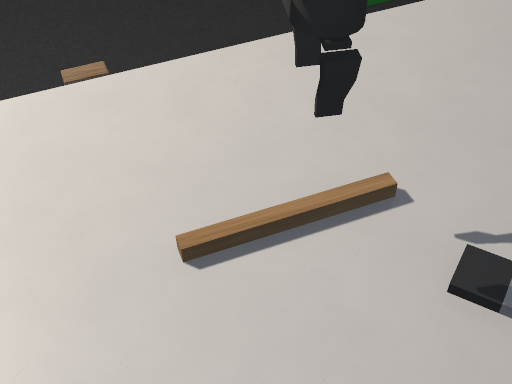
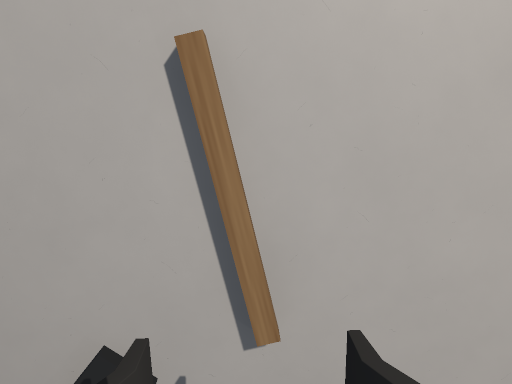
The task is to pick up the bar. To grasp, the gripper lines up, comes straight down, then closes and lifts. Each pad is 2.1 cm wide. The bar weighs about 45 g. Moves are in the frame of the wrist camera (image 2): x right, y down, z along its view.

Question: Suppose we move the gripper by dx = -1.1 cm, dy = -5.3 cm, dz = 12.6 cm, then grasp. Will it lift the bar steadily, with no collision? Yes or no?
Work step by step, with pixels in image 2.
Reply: Open fingertips: [189, 201] and [285, 198]
Their height above the table: 1.3 cm
Way in: clear.
The fingers overlap it by 0.5 cm from their tips.
Width at the pads: 2.1 cm
Once gripped, the pads press on it head-on.
Weight: about 45 g
Center of mass: [233, 201], 0.2 cm horizontally from the middle of where it's gripped
The pads can hold that.
Answer: Yes

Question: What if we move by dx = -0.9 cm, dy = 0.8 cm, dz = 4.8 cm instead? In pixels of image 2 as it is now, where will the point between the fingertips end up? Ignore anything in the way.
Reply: [233, 330]

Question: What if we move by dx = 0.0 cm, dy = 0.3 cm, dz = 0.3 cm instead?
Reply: [249, 365]

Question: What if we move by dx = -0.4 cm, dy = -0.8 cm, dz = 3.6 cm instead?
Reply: [242, 304]

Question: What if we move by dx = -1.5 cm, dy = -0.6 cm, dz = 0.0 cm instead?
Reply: [205, 345]
